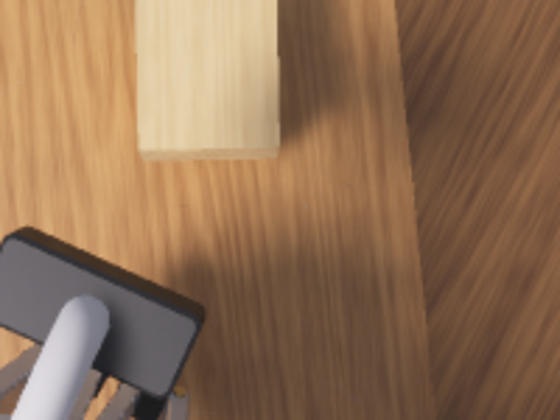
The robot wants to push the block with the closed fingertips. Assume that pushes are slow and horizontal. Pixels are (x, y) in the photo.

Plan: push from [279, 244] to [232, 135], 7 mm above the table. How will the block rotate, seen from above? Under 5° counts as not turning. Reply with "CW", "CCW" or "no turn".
no turn
